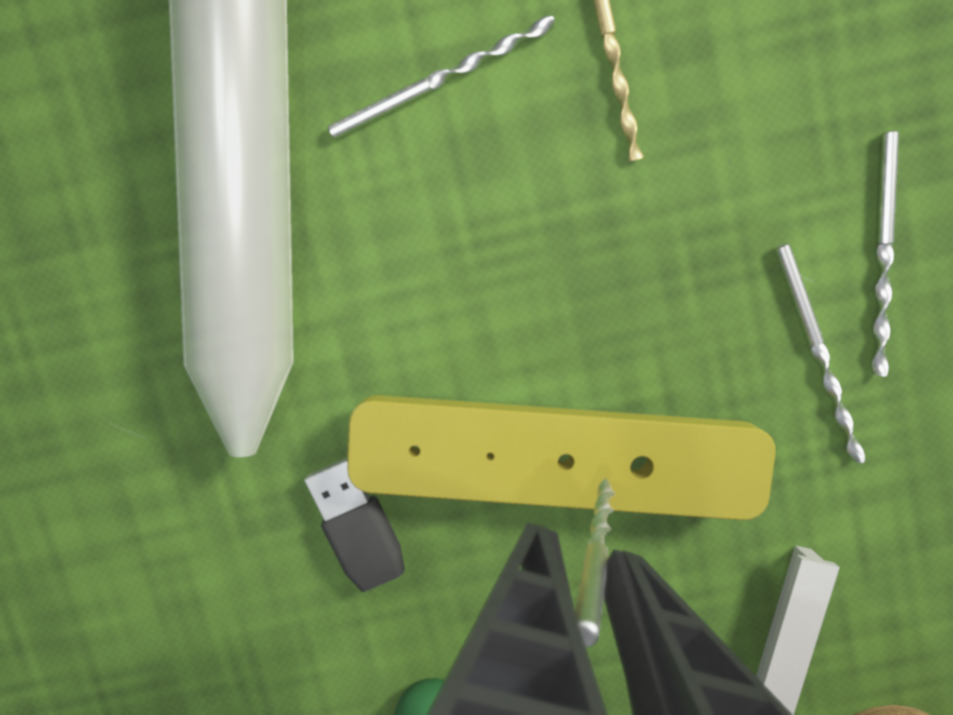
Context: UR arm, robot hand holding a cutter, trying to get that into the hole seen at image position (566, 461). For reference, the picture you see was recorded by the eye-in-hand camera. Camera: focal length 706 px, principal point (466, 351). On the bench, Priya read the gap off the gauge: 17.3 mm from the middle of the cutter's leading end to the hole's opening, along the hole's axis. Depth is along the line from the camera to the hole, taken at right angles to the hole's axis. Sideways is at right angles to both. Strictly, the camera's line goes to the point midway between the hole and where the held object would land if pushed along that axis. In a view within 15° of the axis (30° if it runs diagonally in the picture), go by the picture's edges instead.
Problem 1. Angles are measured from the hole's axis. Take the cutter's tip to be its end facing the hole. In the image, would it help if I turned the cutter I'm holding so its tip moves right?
No
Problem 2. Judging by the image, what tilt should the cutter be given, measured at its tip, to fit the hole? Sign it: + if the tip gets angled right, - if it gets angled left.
-12.1°
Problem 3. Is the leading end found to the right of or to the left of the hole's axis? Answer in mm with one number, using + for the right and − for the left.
6
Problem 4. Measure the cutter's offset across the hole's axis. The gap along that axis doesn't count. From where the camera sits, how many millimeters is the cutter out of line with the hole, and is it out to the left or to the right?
6 mm, to the right
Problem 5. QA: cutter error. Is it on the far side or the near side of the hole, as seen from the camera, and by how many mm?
Far side, 3 mm
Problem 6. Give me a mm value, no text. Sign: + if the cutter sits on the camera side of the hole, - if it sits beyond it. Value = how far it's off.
-3
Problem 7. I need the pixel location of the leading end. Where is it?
(606, 486)
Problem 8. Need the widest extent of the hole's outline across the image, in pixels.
17 px
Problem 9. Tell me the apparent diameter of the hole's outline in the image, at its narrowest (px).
16 px
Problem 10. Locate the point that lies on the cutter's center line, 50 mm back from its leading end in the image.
(589, 605)
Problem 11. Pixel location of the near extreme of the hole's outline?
(562, 454)
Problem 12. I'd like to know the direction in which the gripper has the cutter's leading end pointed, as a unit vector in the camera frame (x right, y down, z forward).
[0.24, -0.15, 0.96]
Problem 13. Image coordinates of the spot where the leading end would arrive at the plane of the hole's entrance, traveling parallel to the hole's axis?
(593, 462)
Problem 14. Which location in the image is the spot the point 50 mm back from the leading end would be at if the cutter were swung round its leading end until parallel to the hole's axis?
(671, 604)
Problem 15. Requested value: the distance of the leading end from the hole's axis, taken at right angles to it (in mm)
6 mm
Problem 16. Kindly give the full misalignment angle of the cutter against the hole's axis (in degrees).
13.1°
